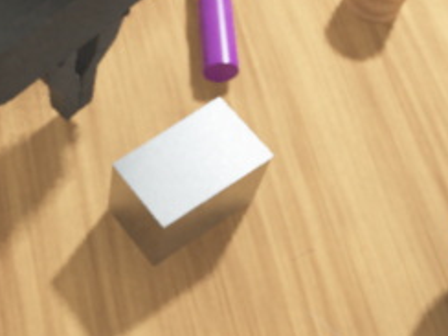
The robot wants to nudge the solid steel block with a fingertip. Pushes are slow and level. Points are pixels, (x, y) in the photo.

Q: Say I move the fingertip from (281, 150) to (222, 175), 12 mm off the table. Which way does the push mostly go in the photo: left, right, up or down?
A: left

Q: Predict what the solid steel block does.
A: It slides along with almost no turn.
